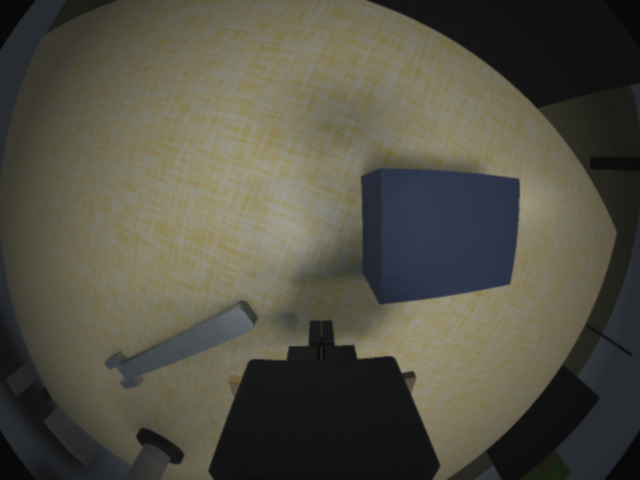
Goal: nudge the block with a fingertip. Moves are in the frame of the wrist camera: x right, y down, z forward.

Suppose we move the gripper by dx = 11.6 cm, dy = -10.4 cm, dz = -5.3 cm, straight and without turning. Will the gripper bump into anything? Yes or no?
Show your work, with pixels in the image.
Path of the gripper's tip: (321, 336) to (521, 173)
Height above the table: 1.5 cm to 4.7 cm
After 4.0 cm, a finger hits the block at (382, 304).
Answer: Yes
